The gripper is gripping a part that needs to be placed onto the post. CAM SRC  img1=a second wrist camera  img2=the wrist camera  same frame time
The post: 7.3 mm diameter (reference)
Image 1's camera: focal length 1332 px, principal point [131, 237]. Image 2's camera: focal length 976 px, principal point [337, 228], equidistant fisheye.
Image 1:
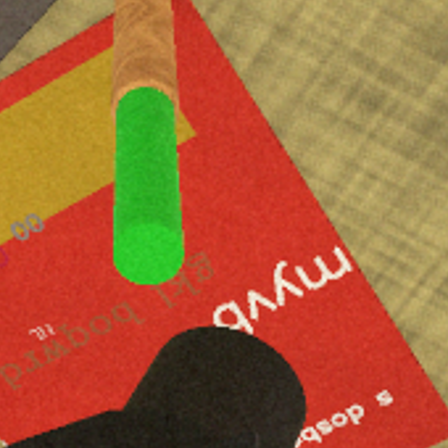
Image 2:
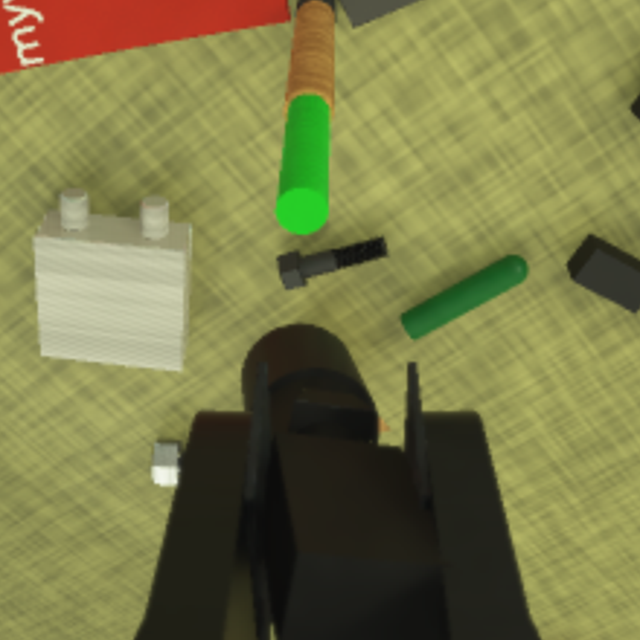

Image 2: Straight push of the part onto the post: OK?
Not yet. Swing the part's tail end 6° left and 20° farther from the camera, pivoting on its leading end. Move the part 1 mm left and 7 mm closer to the camera. Then slide it straight on.
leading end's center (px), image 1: [228, 393]
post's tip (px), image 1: [148, 254]
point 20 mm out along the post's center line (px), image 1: [150, 367]
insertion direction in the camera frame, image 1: [0.00, -0.49, 0.87]
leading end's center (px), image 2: [298, 377]
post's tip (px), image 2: [301, 211]
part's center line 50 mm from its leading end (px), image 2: [365, 604]
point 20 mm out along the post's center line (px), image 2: [296, 291]
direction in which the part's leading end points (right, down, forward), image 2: [-0.13, -0.17, 0.98]
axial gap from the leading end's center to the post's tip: 28 mm
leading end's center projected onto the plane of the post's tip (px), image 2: [304, 254]
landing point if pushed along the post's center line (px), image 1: [210, 229]
